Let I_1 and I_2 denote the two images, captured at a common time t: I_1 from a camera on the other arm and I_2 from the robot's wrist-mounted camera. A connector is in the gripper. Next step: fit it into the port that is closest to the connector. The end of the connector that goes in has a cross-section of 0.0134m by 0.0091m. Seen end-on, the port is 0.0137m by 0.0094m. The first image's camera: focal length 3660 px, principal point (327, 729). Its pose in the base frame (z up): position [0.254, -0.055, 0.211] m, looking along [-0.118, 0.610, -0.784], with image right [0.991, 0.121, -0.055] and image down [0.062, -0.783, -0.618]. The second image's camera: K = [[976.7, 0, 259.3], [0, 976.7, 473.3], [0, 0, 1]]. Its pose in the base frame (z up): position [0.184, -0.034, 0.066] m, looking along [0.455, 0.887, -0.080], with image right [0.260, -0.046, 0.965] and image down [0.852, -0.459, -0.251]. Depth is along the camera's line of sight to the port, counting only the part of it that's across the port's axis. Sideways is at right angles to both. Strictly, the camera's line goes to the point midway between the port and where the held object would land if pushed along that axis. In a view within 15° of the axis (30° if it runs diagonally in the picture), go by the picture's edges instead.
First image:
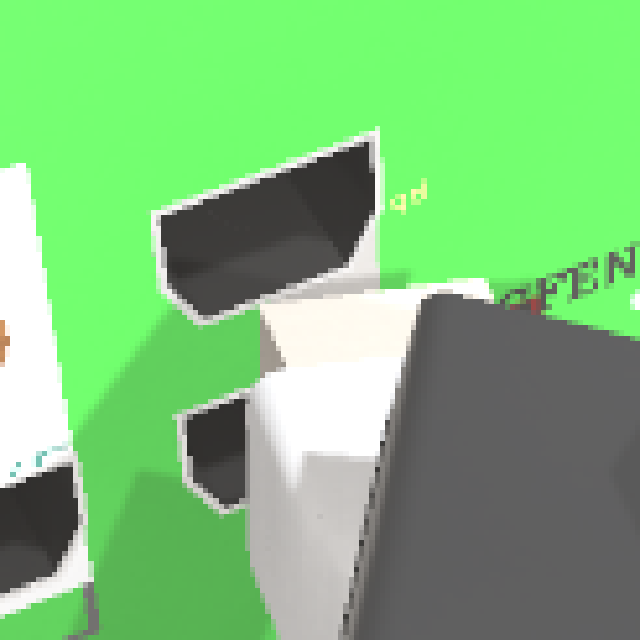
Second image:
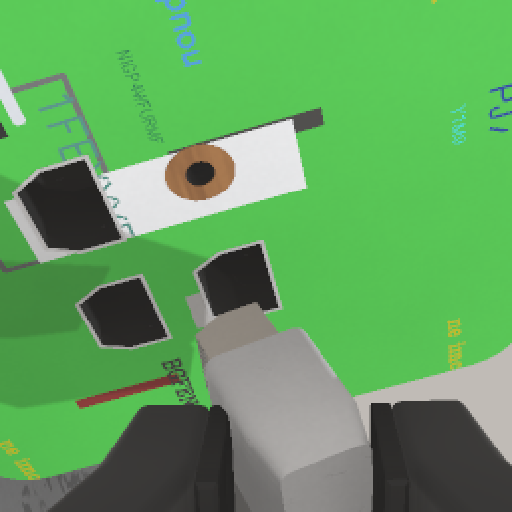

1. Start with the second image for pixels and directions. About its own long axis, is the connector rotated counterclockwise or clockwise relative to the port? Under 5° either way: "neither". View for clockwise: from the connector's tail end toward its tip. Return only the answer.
Clockwise
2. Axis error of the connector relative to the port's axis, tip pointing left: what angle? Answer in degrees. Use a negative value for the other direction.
13.9
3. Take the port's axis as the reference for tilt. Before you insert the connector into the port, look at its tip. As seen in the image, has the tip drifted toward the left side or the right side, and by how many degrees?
The left side, 13.9 degrees
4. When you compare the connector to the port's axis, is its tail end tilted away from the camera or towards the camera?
Towards
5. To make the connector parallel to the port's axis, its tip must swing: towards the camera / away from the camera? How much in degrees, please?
Towards, 11.6°
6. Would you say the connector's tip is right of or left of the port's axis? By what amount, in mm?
Left, 2.8 mm
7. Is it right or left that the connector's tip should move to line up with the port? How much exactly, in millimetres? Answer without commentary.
Right, 2.8 mm
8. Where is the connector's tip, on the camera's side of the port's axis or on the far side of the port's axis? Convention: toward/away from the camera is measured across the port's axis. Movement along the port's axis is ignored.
Far side
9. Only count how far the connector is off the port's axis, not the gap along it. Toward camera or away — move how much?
2.3 mm toward the camera.
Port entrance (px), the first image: (271, 235)
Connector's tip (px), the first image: (370, 357)
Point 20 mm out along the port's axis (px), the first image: (418, 456)
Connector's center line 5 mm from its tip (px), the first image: (391, 400)
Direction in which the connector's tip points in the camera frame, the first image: [-0.23, -0.57, 0.79]
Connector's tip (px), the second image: (231, 349)
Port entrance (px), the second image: (237, 285)
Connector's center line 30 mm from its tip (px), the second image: (323, 494)
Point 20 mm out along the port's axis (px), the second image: (263, 399)
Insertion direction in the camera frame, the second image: [-0.18, -0.84, 0.51]
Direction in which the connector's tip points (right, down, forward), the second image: [-0.38, -0.65, 0.65]
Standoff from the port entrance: 9.2 mm
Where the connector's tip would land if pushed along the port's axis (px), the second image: (220, 299)
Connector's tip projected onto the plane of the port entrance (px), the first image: (304, 259)
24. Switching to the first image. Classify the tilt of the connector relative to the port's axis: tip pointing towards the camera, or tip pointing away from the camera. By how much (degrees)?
Away, 17.5°
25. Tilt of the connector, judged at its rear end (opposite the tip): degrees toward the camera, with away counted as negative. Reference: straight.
17.5°
